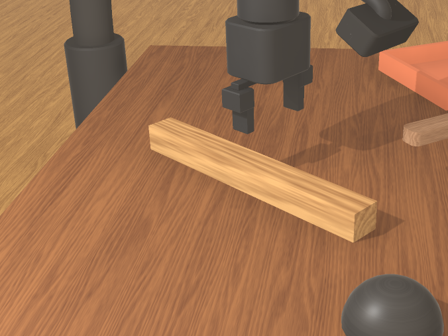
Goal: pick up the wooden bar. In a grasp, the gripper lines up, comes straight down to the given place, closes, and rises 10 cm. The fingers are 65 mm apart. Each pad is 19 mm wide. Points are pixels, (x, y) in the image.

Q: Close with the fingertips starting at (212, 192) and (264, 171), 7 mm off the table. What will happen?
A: It's held firmly, and lifts cleanly.
